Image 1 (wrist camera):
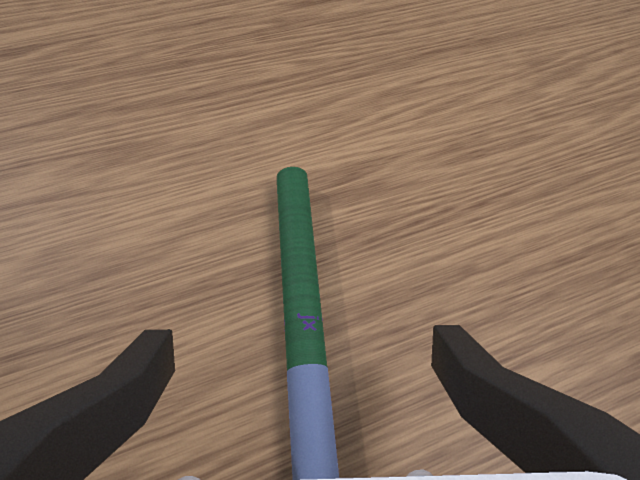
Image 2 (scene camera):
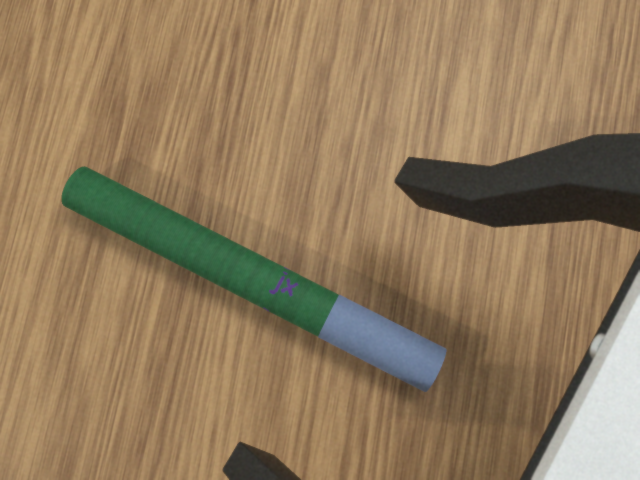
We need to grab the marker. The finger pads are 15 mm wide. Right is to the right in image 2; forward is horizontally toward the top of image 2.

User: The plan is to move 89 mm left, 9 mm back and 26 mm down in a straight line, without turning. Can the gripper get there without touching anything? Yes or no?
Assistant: No
